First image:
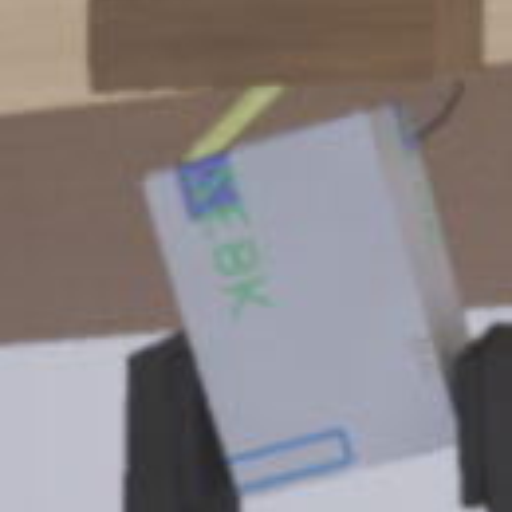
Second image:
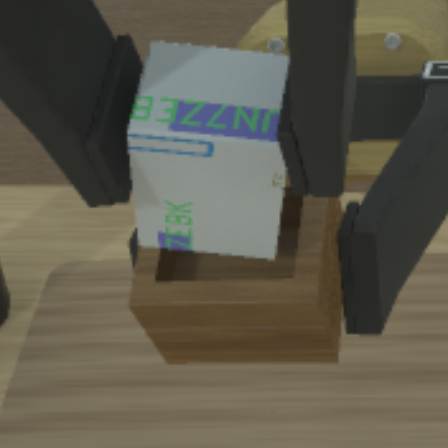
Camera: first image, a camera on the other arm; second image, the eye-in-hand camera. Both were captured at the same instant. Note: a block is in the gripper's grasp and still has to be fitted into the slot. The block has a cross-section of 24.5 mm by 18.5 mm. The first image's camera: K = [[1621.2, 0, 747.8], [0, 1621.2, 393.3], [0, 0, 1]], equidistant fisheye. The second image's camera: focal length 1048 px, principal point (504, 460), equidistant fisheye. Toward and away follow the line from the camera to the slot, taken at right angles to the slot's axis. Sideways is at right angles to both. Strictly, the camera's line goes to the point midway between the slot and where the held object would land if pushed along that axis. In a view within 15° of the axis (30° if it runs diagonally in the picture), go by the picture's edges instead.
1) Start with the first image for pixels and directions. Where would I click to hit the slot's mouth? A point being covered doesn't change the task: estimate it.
(297, 83)

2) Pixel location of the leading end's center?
(275, 135)

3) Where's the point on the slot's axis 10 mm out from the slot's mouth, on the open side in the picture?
(299, 178)

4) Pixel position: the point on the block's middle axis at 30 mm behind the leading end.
(356, 407)

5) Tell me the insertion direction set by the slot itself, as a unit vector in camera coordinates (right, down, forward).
[0.00, -0.98, -0.21]

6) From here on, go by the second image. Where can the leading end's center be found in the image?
(213, 210)

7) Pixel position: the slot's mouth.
(230, 232)

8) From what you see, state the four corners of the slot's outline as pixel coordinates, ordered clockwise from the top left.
(171, 190), (305, 185), (293, 278), (154, 282)

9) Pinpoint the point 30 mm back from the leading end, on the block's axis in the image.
(216, 110)

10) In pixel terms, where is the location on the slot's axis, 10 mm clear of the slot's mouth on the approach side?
(217, 203)

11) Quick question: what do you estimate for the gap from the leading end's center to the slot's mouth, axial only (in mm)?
5.3 mm

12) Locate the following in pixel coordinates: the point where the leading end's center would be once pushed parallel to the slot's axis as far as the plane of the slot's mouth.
(220, 226)

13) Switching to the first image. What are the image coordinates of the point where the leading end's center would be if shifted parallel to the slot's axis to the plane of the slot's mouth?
(274, 84)

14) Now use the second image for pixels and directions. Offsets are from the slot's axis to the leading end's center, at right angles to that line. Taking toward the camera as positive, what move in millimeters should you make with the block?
2.3 mm

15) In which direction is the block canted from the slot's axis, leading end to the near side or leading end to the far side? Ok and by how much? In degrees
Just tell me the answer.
Far side, 7 degrees

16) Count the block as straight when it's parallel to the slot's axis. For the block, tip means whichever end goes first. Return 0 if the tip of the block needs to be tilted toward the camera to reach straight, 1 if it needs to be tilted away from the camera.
0

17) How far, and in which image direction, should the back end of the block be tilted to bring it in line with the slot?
13° to the left

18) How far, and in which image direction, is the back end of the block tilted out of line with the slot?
13° to the right

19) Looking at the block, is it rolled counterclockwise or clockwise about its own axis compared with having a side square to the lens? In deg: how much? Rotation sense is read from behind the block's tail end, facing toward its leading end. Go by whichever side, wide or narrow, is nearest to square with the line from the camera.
Clockwise, 7 degrees

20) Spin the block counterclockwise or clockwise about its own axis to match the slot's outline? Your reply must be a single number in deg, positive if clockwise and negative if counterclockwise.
0

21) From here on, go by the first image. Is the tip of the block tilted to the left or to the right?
The tip is tilted to the left.

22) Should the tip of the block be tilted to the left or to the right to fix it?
The tip should be tilted to the right.
